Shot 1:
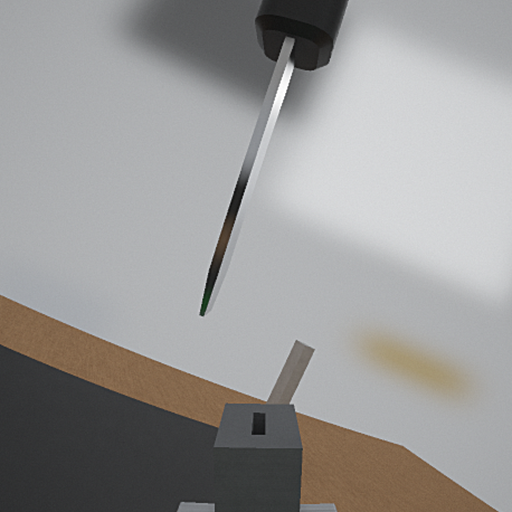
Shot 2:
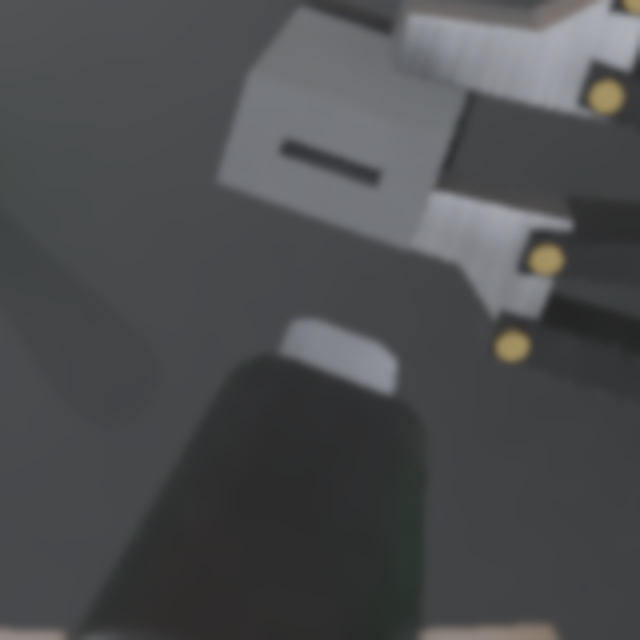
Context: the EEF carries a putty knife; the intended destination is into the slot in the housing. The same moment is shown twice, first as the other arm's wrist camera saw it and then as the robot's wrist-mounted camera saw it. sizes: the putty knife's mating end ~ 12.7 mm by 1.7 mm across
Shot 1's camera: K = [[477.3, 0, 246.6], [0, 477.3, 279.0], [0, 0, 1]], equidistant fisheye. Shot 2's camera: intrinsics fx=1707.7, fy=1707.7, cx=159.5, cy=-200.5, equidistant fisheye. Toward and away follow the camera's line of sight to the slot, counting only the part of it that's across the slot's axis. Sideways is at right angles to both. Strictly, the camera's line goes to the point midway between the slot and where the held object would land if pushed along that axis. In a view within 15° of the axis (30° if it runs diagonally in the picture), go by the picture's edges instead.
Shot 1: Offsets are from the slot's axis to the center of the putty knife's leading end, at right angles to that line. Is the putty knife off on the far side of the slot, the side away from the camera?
No

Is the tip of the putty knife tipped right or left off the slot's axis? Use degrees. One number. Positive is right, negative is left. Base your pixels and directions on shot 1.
-17.4

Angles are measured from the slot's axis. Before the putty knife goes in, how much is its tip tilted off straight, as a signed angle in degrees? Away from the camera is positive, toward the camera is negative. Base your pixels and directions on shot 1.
+3.6°

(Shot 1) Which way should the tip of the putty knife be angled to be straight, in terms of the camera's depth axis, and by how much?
Toward the camera, 3.6°

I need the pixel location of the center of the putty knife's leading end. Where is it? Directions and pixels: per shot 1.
(205, 312)

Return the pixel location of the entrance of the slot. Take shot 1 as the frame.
(259, 423)

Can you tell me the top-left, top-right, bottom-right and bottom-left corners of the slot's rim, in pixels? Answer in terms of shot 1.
(253, 412), (265, 412), (265, 434), (251, 434)

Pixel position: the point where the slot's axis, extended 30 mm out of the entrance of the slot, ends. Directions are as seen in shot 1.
(260, 279)

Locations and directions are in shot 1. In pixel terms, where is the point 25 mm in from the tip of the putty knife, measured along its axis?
(248, 179)

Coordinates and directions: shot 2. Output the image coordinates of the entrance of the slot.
(330, 162)

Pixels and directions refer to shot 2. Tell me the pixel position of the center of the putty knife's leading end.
(345, 335)

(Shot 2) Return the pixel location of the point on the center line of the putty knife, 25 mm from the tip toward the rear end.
(332, 381)

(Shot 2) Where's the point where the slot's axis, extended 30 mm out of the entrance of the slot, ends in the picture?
(278, 257)

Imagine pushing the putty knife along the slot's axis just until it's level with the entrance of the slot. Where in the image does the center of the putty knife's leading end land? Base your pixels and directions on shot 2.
(380, 252)

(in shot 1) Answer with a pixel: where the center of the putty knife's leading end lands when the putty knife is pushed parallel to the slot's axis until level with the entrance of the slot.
(206, 439)

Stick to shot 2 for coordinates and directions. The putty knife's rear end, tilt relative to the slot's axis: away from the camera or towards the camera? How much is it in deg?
17.7° towards

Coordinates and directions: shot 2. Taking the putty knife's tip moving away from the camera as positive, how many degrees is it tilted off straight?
17.7°

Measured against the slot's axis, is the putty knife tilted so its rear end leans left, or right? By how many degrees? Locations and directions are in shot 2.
0.5° right

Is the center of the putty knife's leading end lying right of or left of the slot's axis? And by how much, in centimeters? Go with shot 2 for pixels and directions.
1.11 cm right

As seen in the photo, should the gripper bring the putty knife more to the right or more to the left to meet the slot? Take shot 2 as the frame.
It should bring it more to the left.
